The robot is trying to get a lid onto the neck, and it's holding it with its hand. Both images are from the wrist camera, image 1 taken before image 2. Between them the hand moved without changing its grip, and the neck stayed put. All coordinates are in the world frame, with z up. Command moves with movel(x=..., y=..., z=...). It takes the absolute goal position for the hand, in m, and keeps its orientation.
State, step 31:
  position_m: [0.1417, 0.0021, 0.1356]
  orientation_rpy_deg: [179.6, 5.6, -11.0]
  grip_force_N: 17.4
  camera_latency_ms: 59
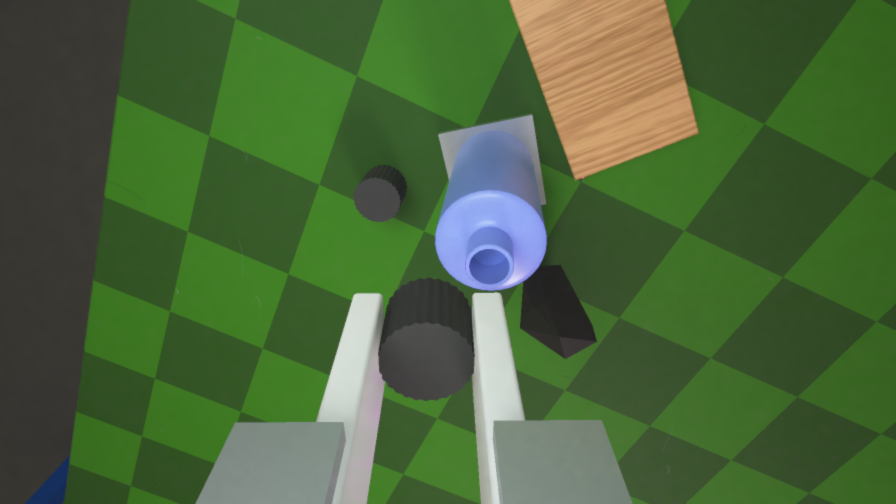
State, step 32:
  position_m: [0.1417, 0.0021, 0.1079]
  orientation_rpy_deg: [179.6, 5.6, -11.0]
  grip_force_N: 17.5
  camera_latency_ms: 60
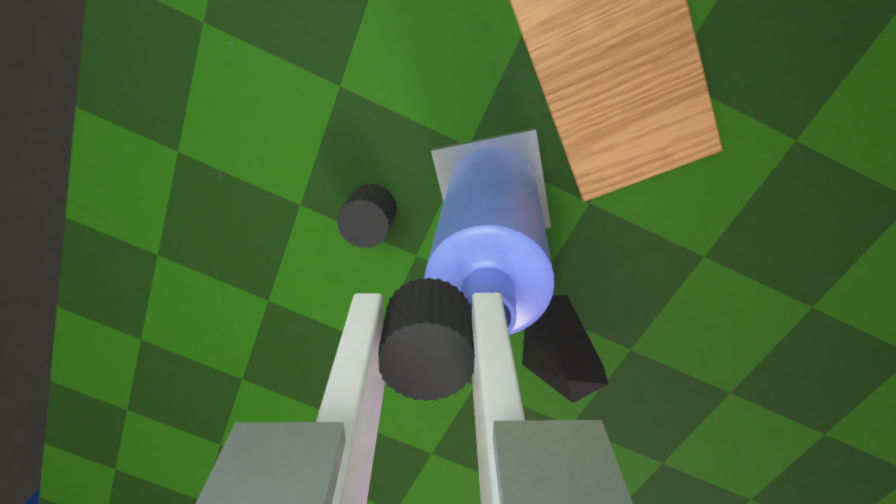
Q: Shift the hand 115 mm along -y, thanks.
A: movel(x=0.1417, y=-0.1129, z=0.1079)
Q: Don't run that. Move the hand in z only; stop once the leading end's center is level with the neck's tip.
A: movel(x=0.1417, y=0.0021, z=0.1058)
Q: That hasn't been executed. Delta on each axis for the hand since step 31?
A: [0.0000, 0.0000, -0.0277]
